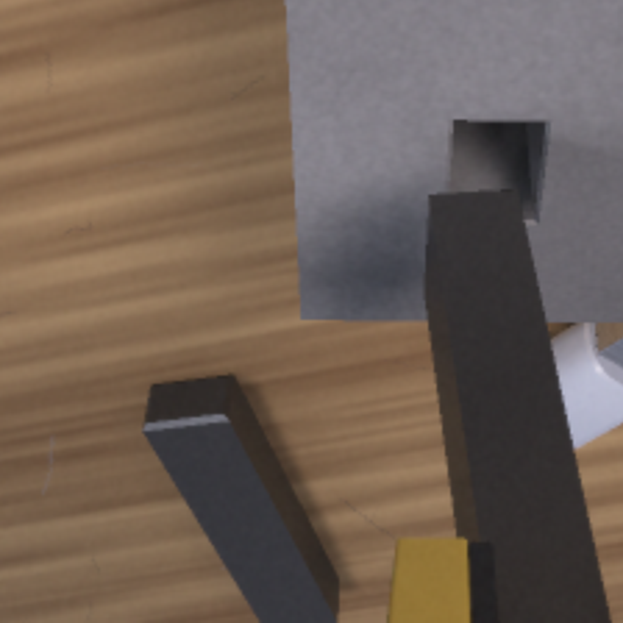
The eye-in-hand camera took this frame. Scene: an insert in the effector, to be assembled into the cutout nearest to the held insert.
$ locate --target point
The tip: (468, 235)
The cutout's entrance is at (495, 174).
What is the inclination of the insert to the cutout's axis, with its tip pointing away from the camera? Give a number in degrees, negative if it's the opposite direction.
+0.7
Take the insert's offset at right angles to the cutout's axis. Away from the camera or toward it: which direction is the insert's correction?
Away from the camera.
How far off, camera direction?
1.6 mm too close to the camera.
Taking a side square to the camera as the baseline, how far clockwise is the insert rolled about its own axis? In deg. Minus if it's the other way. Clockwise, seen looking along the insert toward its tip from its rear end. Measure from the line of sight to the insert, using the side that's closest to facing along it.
+9.4
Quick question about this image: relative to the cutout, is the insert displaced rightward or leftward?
It's displaced leftward.
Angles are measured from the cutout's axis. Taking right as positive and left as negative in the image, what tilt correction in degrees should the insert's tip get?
6.0°
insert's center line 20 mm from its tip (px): (506, 457)
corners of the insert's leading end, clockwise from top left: (436, 193), (507, 189), (498, 275), (431, 280)
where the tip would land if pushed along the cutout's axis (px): (465, 163)
